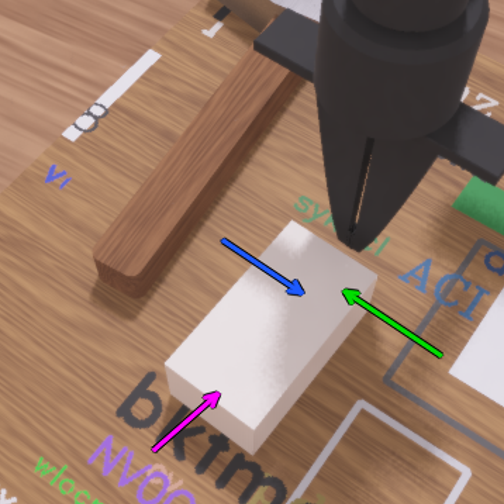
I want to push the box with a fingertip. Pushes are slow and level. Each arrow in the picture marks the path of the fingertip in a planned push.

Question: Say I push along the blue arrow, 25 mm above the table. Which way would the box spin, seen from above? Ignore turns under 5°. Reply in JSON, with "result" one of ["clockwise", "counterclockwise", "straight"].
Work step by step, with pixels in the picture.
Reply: The push goes from [223, 240] to [301, 292].
In the picture, it goes mostly right.
The center of mass is at [272, 335]. Projected to the push's height, it's at [273, 329].
The push's line passes above the center of mass.
Pushing right, above the center of mass, turns it clockwise.
Answer: {"result": "clockwise"}
